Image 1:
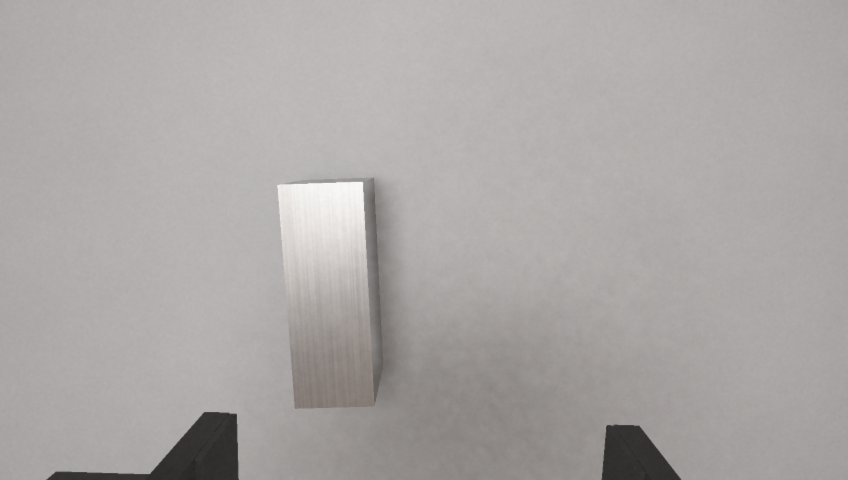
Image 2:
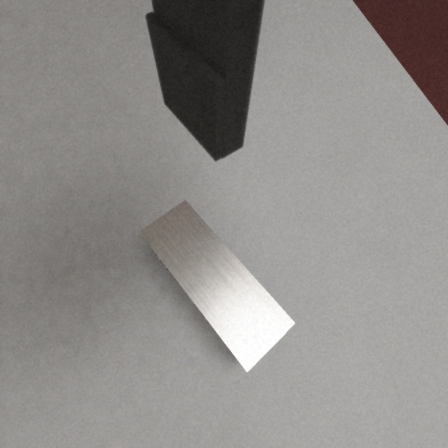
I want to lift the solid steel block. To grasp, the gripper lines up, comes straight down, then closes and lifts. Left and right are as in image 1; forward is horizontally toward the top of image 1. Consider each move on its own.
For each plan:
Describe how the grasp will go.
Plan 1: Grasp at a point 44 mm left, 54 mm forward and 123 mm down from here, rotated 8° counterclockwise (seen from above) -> It swings in the fingers, since they grip too far from its center of mass.
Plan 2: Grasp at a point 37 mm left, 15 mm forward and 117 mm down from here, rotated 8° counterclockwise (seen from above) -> It's held firmly, and lifts cleanly.
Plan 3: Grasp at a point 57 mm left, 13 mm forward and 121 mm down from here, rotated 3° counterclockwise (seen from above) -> It's held firmly, and lifts cleanly.
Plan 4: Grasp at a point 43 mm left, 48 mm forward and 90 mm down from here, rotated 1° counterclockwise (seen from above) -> The fingers miss it, and close on air.
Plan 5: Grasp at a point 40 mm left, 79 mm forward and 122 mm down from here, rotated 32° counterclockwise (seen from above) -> A finger catches its edge, and pushes it aside.
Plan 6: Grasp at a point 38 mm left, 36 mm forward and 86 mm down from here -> The fingers miss it, and close on air.
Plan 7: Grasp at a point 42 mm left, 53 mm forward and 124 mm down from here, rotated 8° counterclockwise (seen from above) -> It swings in the fingers, since they grip too far from its center of mass.
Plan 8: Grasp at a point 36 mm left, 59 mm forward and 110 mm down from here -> It swings in the fingers, since they grip too far from its center of mass.
